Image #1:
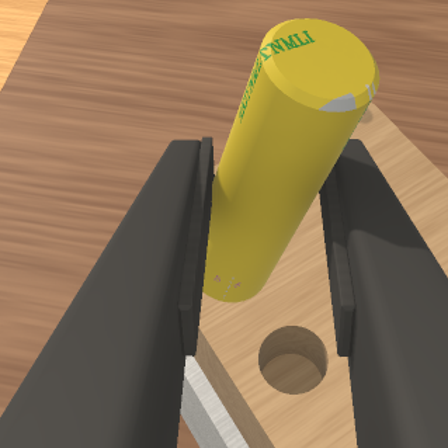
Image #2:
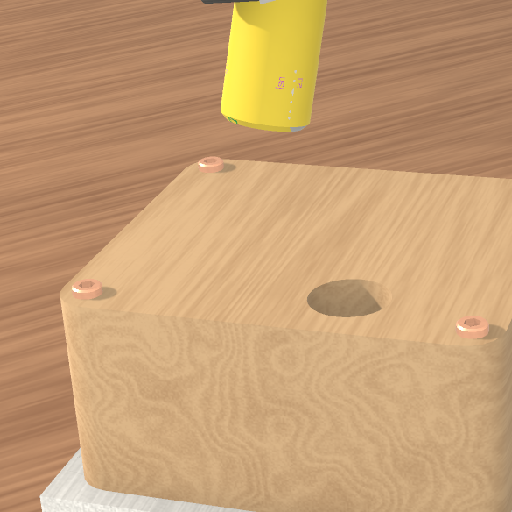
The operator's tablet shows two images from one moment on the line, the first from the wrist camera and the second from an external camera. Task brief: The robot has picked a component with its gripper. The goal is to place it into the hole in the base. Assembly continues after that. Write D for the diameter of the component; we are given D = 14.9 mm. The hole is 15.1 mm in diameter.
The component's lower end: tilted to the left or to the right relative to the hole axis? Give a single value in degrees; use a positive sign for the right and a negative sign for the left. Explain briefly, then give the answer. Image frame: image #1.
Lower end at (227, 265)
50 mm back along its center line: (311, 83)
If it were straight, that would be at (208, 77)
The difference has a component of 102.7 px to the right
At about 8.14 px/mm, that's 102.7 / 8.14 = 12.6 mm
Its tail end leans asin(12.6 / 50) = 15° that way, so its lower end points to the left
Answer: -15
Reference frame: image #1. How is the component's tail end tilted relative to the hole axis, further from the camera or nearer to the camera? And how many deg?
0°
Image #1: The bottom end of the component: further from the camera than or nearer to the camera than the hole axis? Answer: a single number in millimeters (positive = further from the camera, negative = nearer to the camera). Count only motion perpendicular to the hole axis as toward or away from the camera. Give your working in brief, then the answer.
Image #1: lower end at (227, 265), hole at (293, 359)
Image #2: lower end at (264, 122), hole at (349, 297)
Let g be the gap along the axis, d the offset away from image #1's camera, and s the offset to the right in image #1
s ≈ -12.6 mm
In image #1 it looks 14.7 mm out along the axis: 0.34 g + 0.93 d + 0.11 s = 14.7
In image #2 it looks 29.5 mm out along the axis: 0.9 g + 0.34 d + 0.28 s = 29.5
Solving: g = 35.0 mm, d = 4.5 mm
Answer: 4.5
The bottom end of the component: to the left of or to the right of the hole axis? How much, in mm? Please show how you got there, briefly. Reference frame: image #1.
Lower end at (227, 265), hole at (293, 359)
Gap along the axis ≈ 35.1 mm
Pushed straight in, it lands at (234, 339)
Its miss has a component of 58.2 px to the left
Scale that way ≈ 4.61 px/mm
Offset = 58.2 / 4.61 = 12.6 mm
Answer: 12.6 mm left
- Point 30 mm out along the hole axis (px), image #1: (298, 300)
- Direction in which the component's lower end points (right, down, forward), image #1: [-0.23, 0.58, 0.78]
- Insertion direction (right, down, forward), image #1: [0.02, 0.59, 0.80]
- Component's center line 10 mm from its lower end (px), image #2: (272, 62)
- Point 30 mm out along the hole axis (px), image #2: (341, 138)
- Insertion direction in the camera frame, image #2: [0.05, 0.91, 0.42]
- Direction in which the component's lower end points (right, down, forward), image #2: [-0.14, 0.95, 0.26]
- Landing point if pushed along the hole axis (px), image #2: (277, 312)
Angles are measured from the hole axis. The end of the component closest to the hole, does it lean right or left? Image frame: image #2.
It leans left.
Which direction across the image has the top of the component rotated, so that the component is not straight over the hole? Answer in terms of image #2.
Right
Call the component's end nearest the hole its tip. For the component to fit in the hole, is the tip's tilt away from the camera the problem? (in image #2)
No
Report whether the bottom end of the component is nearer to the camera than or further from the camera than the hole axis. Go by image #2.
Nearer
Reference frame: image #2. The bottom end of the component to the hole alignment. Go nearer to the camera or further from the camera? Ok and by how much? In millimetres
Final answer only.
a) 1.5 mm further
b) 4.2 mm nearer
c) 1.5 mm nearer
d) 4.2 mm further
d
